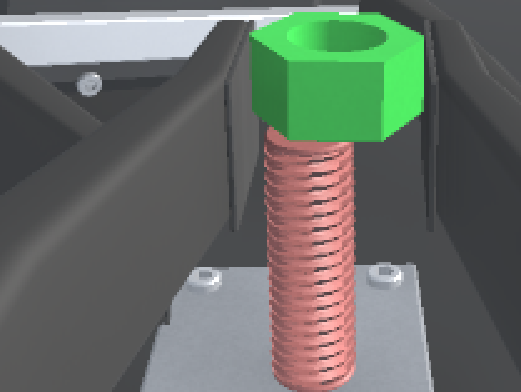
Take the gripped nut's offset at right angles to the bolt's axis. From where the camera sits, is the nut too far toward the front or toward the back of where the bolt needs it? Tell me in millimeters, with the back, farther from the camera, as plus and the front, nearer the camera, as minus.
-1 mm
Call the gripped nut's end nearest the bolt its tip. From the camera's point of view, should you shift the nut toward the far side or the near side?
The far side
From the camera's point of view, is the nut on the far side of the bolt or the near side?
The near side
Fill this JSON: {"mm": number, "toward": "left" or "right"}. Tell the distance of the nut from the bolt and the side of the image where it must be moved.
{"mm": 4, "toward": "left"}
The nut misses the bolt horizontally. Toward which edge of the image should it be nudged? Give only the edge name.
left
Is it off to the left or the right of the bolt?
right
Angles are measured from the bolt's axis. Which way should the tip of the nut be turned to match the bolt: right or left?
Right
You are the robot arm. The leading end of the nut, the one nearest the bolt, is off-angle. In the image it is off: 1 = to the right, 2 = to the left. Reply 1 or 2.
2
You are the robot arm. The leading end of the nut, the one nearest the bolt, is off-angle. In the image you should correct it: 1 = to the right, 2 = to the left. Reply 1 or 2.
1
